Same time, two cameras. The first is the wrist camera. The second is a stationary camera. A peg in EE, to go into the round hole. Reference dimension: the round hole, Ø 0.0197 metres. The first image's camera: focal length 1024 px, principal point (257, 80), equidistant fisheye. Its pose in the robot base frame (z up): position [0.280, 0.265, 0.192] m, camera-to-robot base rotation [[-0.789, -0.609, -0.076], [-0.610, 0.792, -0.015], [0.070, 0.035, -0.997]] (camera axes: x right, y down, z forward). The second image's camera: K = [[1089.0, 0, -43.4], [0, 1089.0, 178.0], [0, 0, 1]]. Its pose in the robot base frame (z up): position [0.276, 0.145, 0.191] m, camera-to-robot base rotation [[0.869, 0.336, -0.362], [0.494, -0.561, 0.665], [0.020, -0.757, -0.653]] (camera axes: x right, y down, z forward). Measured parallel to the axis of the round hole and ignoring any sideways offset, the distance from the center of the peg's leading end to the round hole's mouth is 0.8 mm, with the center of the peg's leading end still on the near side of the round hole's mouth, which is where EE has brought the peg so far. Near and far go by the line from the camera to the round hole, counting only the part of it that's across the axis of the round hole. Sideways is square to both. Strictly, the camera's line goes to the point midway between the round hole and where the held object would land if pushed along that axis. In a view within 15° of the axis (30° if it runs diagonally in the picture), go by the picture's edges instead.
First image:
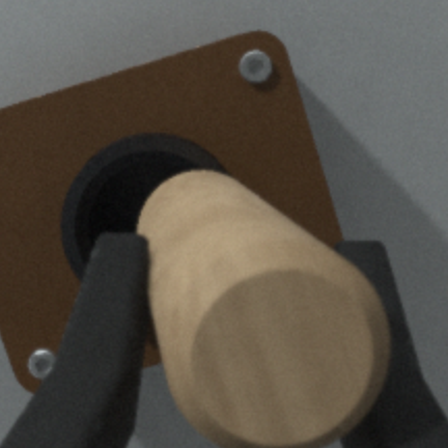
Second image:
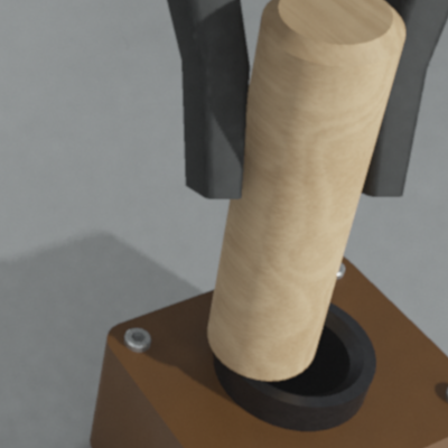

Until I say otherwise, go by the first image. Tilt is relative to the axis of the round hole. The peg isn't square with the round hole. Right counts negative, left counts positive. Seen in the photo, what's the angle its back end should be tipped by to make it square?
4°
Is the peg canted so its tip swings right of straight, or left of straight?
Left
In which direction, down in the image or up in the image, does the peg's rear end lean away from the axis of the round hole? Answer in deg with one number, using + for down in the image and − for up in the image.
-2
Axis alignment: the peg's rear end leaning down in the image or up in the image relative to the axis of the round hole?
Up
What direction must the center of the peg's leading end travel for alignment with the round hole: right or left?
Left
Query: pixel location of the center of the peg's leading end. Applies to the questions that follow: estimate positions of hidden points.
(200, 232)
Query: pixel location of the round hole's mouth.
(152, 228)
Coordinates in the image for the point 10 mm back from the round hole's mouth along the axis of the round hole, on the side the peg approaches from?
(150, 241)
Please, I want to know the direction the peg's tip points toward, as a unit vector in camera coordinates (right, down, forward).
[-0.15, 0.00, 0.99]
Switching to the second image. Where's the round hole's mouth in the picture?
(297, 345)
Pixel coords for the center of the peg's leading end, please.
(259, 344)
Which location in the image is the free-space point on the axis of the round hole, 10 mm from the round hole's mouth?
(309, 307)
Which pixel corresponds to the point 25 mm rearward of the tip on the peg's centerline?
(280, 250)
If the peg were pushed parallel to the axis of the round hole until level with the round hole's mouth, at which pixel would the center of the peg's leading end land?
(258, 347)
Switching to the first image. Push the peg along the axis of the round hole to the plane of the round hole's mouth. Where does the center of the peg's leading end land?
(200, 231)
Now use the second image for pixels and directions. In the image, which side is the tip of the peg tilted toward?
Right
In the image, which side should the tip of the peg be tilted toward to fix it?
Left
